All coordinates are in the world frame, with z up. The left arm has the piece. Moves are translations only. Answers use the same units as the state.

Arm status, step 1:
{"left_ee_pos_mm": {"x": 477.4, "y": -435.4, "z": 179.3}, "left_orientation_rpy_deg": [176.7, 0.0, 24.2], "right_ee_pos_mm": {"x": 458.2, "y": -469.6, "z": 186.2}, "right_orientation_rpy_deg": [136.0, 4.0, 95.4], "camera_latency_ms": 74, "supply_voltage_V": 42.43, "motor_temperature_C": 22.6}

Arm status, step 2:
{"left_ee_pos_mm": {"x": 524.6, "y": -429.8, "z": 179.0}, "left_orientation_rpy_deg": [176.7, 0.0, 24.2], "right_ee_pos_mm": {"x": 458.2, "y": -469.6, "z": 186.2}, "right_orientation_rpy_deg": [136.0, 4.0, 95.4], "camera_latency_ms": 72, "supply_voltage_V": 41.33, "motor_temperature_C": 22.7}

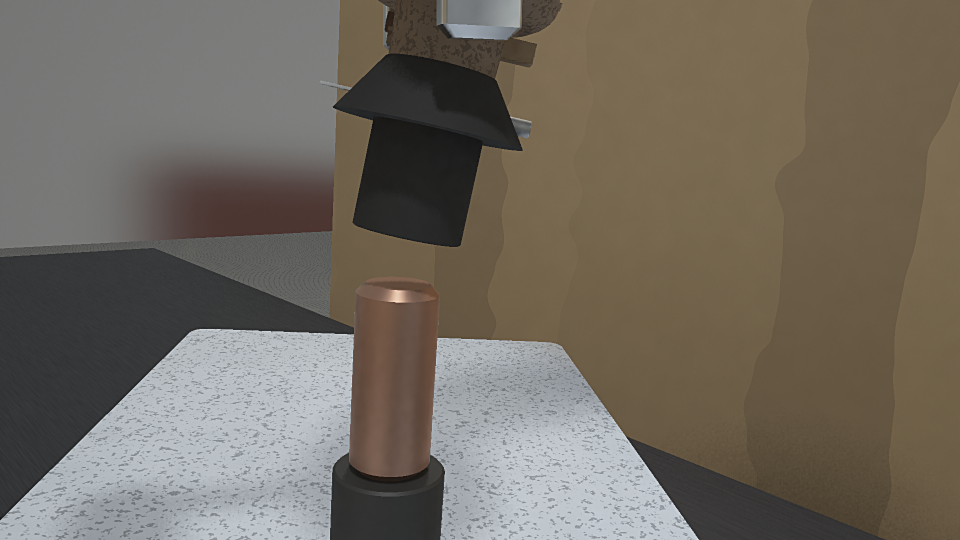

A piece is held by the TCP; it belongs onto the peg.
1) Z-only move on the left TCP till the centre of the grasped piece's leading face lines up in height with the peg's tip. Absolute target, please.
{"x": 524.6, "y": -429.8, "z": 168.6}
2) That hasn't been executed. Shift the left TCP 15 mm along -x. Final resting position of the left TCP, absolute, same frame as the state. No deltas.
{"x": 509.6, "y": -429.8, "z": 179.0}
